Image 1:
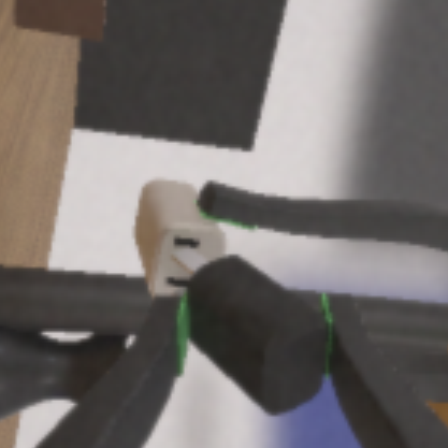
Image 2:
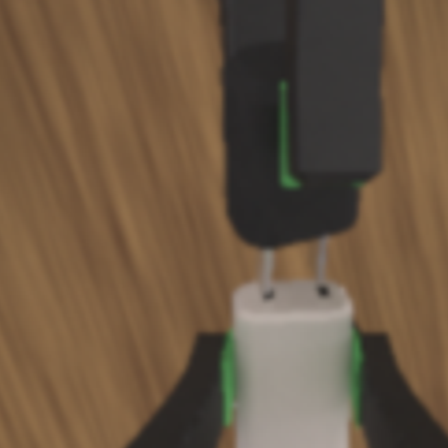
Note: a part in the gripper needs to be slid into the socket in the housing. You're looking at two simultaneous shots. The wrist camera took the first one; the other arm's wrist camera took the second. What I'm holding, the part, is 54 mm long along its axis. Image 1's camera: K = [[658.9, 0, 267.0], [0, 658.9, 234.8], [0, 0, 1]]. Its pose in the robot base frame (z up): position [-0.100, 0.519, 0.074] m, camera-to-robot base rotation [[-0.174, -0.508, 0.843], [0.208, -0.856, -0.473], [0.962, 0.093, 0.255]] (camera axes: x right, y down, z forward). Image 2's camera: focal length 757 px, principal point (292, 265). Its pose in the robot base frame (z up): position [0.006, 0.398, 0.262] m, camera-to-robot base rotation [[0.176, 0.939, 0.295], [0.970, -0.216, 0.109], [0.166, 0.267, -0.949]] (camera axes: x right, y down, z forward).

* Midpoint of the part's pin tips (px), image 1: (180, 270)
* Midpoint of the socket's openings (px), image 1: (182, 262)
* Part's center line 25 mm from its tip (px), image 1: (230, 311)
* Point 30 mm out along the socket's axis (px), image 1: (202, 310)
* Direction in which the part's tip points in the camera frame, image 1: [-0.61, -0.39, 0.69]
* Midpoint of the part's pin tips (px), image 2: (289, 279)
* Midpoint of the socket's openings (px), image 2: (295, 292)
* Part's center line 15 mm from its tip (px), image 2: (291, 228)
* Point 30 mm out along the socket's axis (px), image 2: (296, 160)
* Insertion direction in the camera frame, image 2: [0.00, 0.94, 0.35]
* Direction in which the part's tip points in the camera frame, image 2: [-0.03, 0.73, 0.68]
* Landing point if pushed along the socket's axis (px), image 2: (289, 290)
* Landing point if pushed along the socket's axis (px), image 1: (178, 266)
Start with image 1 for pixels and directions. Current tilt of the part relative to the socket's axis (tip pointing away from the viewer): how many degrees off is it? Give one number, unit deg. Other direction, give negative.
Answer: -12.7
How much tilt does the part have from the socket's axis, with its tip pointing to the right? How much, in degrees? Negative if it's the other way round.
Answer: -18.7
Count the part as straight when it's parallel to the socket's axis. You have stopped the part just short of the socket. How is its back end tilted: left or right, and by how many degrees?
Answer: Right, 18.7°
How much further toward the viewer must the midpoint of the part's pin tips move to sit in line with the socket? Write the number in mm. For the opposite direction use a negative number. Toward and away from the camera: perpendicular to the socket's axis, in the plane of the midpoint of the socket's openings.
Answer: 0.8
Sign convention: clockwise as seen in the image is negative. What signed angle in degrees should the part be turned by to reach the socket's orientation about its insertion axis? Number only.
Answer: -15.5
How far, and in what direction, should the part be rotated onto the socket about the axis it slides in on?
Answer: 15.5 degrees clockwise
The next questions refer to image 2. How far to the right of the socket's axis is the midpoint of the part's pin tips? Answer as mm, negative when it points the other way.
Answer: -1.5
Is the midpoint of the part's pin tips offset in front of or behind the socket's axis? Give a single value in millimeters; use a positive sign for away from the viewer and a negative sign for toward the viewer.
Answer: 0.7
